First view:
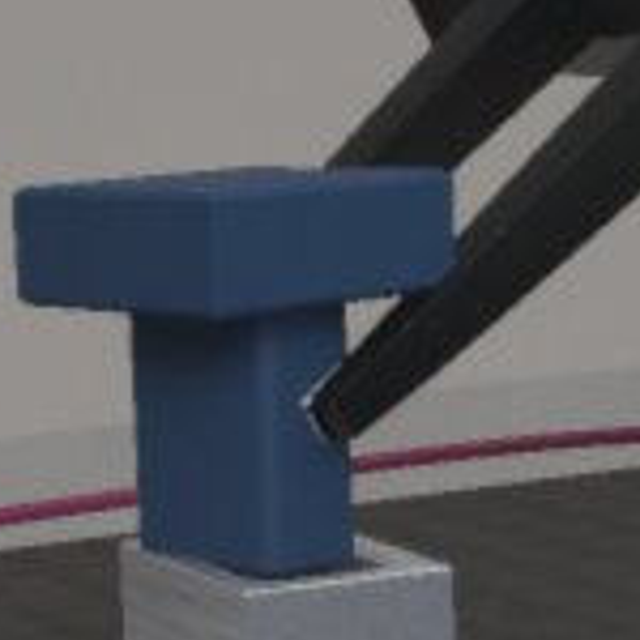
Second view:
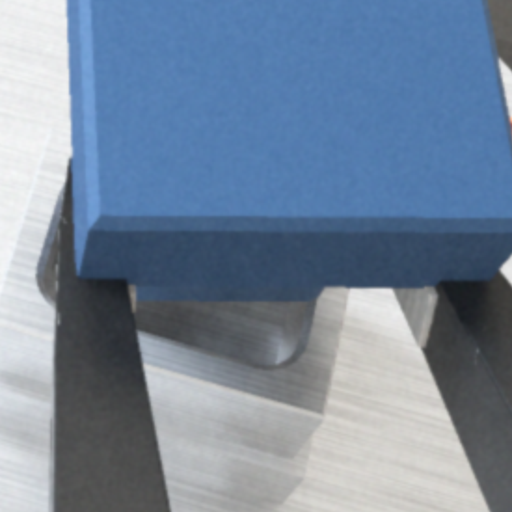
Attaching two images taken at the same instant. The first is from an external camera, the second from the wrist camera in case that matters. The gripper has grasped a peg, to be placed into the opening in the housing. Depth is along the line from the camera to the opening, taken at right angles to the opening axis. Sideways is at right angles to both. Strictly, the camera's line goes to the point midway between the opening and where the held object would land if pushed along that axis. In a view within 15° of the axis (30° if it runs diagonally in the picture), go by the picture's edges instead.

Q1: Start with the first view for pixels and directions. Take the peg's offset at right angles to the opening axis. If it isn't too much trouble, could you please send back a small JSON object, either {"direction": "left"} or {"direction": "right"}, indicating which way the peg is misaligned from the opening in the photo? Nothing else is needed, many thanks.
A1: {"direction": "left"}
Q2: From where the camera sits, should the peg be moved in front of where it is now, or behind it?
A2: in front
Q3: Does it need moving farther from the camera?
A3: No.
